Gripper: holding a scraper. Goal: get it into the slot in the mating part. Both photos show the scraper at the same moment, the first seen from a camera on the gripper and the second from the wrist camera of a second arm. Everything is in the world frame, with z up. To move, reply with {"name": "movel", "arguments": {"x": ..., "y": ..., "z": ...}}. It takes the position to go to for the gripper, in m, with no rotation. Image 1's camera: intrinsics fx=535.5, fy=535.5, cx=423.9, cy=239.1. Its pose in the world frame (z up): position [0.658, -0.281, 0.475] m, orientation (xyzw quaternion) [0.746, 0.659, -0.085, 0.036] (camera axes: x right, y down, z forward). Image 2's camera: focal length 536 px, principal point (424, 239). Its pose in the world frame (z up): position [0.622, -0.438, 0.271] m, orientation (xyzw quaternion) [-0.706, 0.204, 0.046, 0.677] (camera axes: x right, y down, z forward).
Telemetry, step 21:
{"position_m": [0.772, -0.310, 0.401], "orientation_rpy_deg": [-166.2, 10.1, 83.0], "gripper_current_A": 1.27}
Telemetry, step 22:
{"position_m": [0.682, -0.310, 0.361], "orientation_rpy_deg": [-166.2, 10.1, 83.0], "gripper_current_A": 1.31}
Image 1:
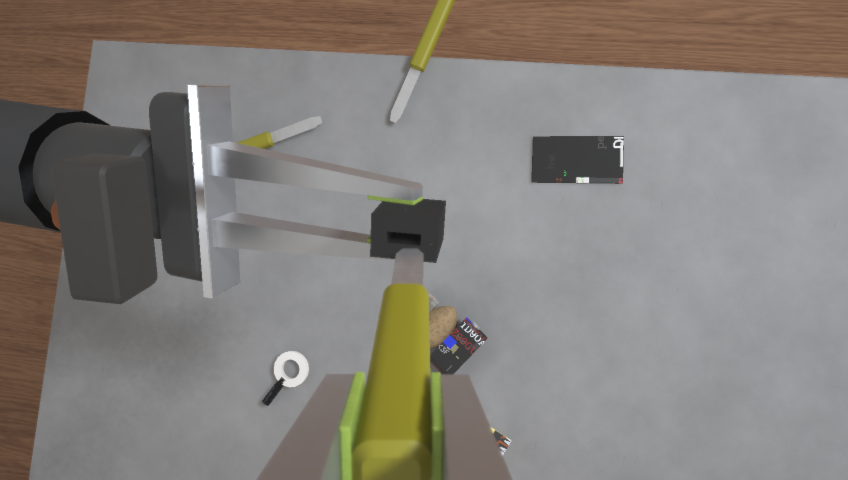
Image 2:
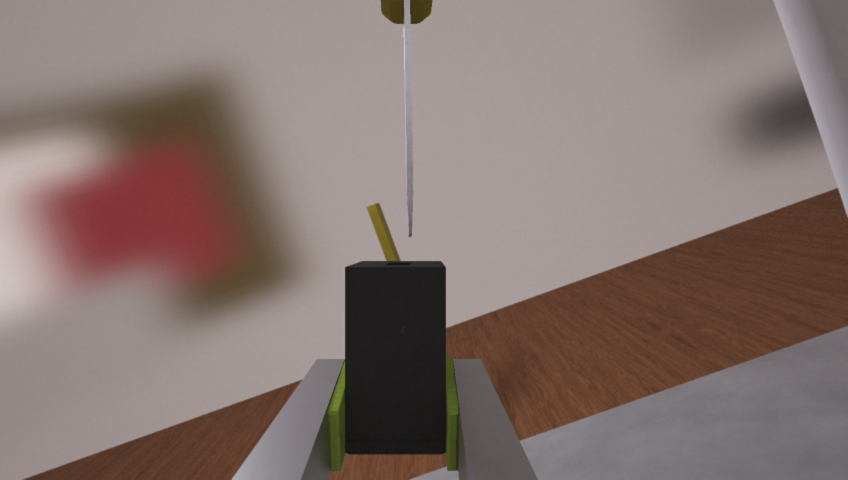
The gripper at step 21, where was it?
[0.772, -0.310, 0.401]
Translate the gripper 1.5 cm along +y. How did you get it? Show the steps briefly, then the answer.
Now at [0.682, -0.310, 0.361]
Move by [0.000, 0.015, 0.000]
x: 0.682 + 0.000 = 0.682
y: -0.310 + 0.015 = -0.295
z: 0.361 + 0.000 = 0.361
=> {"name": "movel", "arguments": {"x": 0.682, "y": -0.295, "z": 0.361}}
